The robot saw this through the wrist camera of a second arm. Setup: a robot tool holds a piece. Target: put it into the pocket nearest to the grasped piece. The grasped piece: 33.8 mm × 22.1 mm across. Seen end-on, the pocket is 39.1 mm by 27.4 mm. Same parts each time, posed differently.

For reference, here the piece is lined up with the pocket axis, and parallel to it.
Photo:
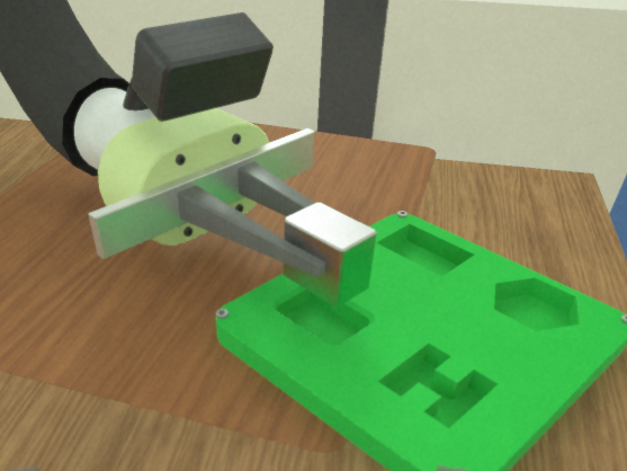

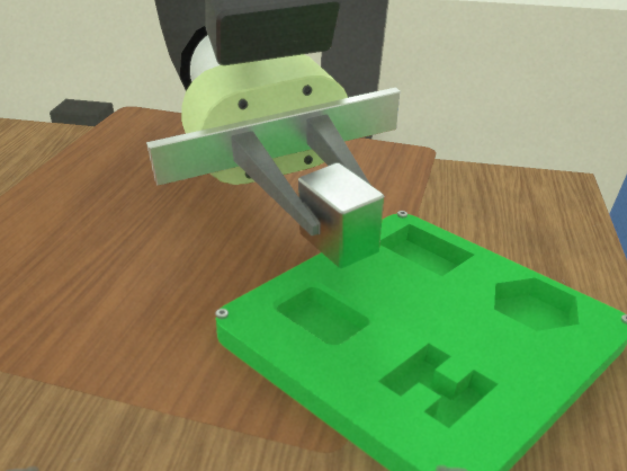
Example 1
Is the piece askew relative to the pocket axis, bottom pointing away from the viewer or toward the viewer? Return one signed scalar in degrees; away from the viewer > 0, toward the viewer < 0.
4.3
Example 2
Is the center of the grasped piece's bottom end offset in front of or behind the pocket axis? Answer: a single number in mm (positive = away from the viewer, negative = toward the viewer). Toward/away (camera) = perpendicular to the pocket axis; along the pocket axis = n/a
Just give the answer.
18
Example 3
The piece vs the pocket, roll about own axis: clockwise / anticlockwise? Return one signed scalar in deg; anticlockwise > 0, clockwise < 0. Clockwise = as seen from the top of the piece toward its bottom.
-12.2
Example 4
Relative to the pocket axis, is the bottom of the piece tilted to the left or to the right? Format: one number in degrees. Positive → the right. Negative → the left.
3.1
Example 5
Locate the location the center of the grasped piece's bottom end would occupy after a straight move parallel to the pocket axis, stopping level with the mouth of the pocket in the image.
[334, 289]

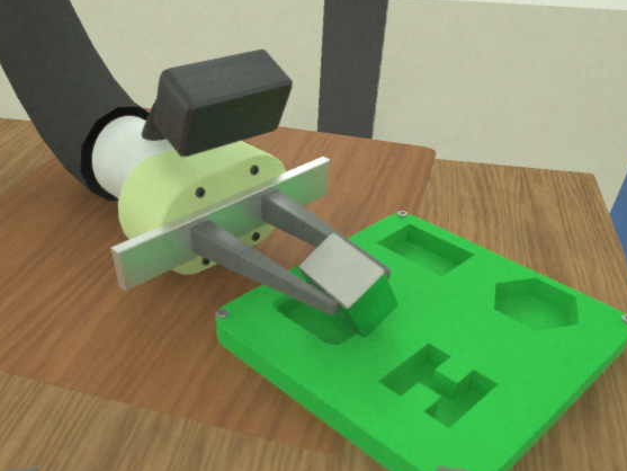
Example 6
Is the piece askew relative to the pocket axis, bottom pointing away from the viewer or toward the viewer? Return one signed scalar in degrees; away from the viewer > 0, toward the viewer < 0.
23.9
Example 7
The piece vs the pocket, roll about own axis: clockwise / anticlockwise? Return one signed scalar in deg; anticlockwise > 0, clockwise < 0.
-8.3
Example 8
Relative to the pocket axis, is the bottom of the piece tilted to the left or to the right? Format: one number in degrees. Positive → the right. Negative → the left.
20.1
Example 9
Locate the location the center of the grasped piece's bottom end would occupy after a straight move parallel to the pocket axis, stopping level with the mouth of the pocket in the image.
[356, 312]

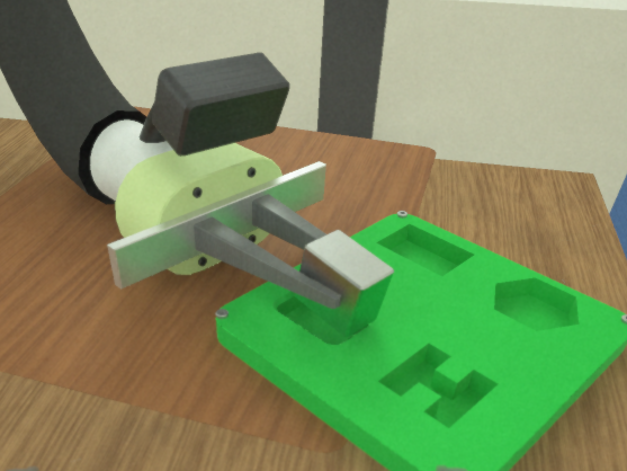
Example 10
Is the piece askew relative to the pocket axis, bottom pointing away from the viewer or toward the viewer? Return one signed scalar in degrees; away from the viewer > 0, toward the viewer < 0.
4.0
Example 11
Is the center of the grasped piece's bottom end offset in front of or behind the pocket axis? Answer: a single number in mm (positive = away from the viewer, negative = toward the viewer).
-4
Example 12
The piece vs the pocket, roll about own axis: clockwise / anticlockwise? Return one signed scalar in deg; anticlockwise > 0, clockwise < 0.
0.0
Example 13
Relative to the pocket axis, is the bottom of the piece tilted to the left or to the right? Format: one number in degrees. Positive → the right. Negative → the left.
-8.4
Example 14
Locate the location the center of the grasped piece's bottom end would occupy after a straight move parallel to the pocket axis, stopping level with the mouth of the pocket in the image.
[333, 317]

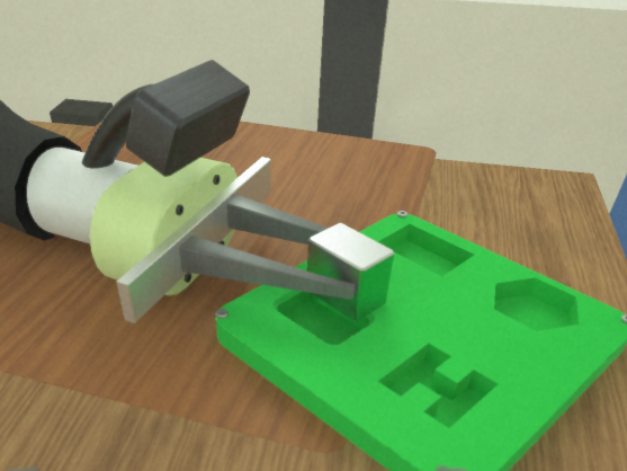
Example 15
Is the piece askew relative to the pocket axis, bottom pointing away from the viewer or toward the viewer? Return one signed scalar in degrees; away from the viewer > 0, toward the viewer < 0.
0.0
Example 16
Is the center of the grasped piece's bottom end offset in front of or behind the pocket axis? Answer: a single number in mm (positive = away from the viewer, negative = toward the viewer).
12
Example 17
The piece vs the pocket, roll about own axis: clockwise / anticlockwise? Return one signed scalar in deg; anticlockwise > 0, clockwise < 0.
-1.3
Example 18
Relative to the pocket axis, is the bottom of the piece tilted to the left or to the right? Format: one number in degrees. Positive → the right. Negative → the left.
0.0
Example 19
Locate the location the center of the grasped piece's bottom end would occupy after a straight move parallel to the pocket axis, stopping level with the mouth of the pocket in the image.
[345, 297]

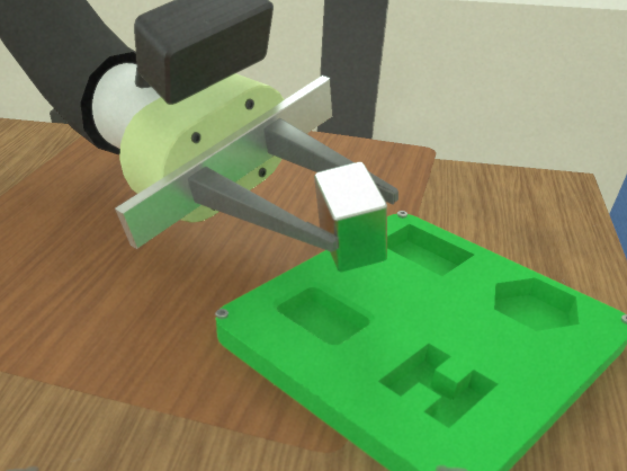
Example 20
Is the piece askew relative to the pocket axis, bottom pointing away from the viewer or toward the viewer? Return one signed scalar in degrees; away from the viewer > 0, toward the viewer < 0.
8.5
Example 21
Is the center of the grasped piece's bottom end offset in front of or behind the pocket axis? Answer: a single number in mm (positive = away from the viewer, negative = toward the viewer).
14
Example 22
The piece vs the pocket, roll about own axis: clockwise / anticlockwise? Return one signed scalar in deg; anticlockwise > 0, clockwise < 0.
-32.0
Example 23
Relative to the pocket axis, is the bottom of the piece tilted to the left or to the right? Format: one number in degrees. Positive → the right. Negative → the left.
7.8
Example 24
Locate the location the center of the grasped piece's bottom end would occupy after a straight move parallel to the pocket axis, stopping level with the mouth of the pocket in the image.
[346, 295]

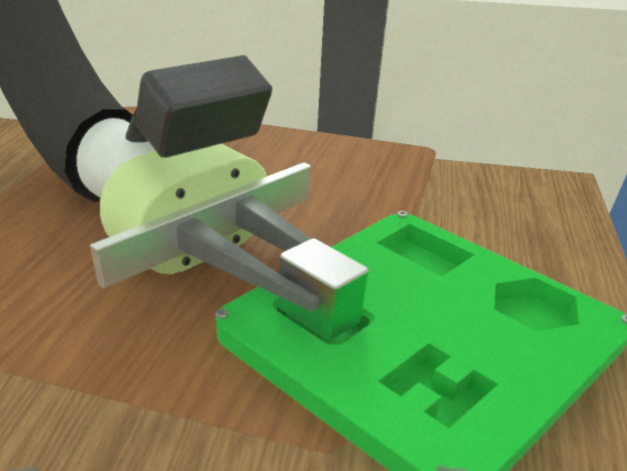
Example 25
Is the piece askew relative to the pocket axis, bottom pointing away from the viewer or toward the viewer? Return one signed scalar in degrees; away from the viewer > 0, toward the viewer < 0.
-1.1
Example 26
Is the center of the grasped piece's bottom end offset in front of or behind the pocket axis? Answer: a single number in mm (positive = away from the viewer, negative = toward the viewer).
-4
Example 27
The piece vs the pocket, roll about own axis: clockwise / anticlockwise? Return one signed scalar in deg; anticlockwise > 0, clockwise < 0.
-0.2
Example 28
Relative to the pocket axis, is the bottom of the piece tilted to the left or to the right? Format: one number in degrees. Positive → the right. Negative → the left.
-1.2
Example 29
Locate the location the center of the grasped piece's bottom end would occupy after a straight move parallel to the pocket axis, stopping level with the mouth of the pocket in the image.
[318, 315]

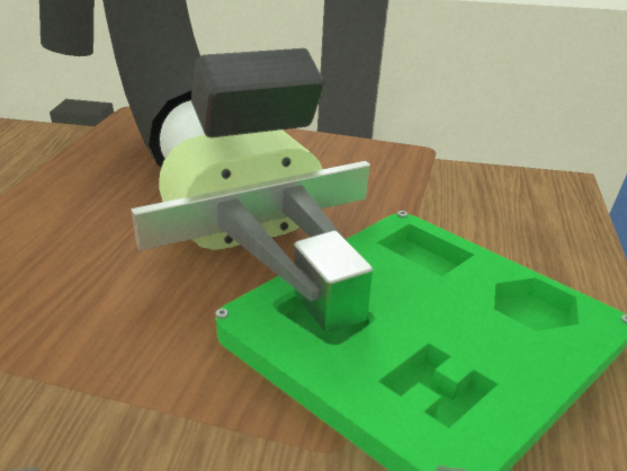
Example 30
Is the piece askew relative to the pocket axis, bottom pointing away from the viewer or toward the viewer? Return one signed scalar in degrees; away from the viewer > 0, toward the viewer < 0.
1.6
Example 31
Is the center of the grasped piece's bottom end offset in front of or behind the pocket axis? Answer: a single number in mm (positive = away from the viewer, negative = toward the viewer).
3
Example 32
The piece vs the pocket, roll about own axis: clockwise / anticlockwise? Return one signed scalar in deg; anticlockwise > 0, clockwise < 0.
-18.5
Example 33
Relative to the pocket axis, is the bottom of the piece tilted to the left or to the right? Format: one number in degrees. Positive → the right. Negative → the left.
1.4
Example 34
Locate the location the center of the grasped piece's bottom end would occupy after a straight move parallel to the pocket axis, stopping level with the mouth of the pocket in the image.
[329, 307]
